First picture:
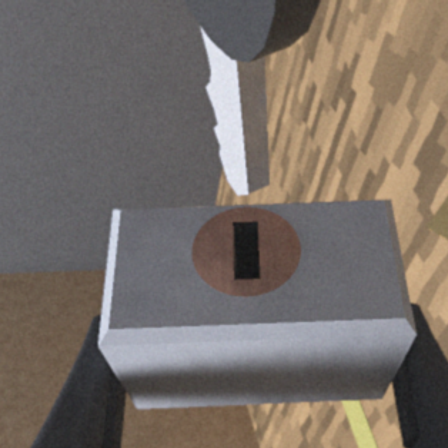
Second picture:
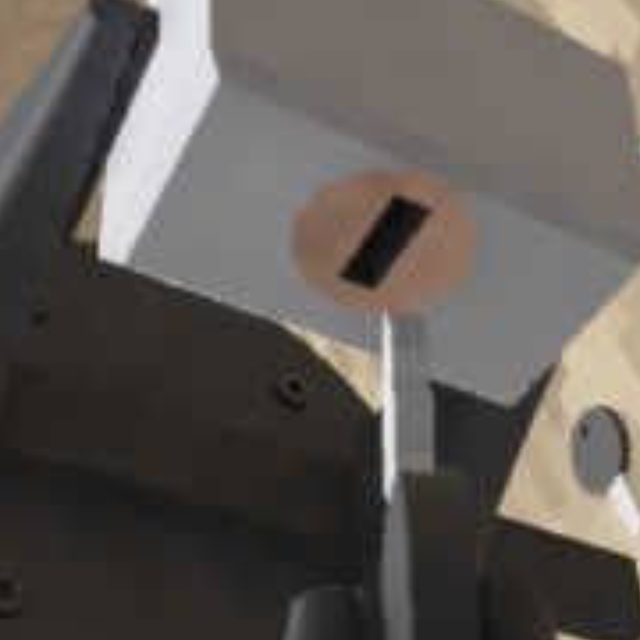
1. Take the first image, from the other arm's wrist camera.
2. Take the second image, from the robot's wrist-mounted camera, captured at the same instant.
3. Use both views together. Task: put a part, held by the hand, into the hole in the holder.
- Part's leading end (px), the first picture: x=243, y=183
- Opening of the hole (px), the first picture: x=246, y=249
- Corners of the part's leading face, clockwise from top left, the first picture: x=227, y=180, x=248, y=172, x=258, y=186, x=237, y=195
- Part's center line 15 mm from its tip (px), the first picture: x=231, y=69
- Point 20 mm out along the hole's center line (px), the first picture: x=239, y=133
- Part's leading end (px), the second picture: x=403, y=325
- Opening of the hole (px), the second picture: x=384, y=244
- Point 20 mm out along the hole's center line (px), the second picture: x=396, y=438
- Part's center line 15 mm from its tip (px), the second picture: x=411, y=478
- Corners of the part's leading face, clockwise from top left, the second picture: x=386, y=311, x=423, y=312, x=420, y=339, x=384, y=338
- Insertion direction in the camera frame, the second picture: [-0.05, -0.87, 0.49]
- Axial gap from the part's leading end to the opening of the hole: 10.6 mm
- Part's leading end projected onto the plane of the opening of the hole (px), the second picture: x=396, y=227
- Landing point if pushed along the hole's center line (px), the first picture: x=246, y=238

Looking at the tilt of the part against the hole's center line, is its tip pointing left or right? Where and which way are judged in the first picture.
Right

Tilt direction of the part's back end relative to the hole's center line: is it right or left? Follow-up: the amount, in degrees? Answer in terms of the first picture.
2 deg left

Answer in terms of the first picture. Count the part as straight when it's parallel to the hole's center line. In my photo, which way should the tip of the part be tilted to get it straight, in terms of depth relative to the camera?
Away from the camera

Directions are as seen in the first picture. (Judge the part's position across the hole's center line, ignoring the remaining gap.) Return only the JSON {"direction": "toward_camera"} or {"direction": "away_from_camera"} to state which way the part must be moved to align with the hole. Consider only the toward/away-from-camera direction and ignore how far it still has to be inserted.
{"direction": "toward_camera"}

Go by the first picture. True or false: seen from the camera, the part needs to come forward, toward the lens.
True

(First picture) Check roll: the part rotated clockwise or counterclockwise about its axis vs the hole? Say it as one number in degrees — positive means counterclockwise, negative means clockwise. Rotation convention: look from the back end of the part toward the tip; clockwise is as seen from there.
26

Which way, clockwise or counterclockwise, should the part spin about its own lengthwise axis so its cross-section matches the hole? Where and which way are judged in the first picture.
Clockwise

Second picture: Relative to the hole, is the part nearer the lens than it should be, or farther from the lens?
Nearer

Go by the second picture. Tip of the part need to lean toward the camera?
Yes
